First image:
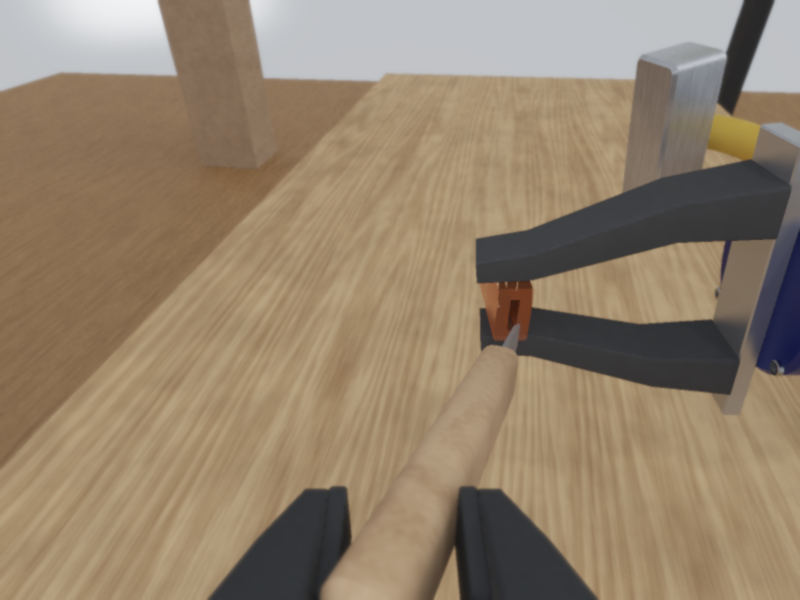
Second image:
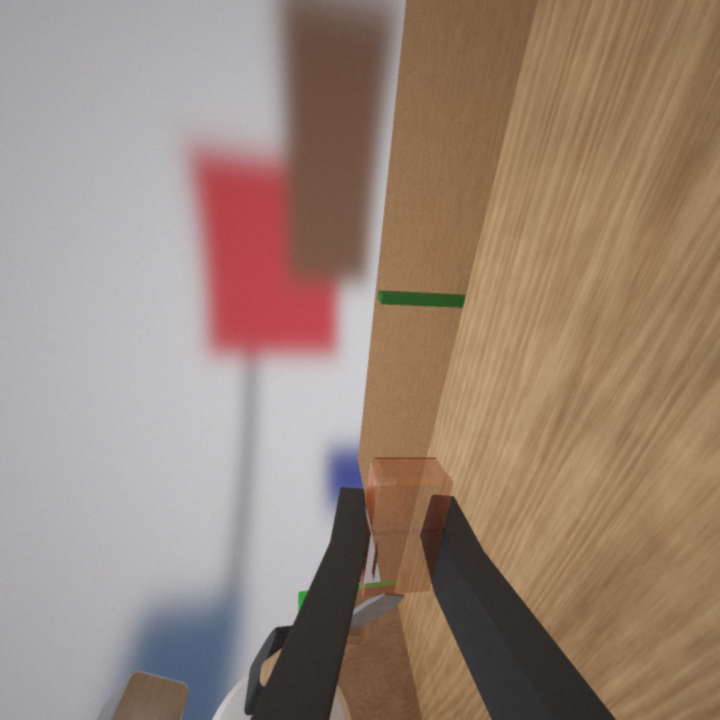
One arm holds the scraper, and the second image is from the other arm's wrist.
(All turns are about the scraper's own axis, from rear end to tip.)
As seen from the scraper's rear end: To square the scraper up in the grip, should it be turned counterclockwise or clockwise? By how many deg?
4.3° counterclockwise
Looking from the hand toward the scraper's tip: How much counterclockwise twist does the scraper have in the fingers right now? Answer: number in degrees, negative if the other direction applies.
-4.3
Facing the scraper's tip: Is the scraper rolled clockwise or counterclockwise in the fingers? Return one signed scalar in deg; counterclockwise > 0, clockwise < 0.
4.3
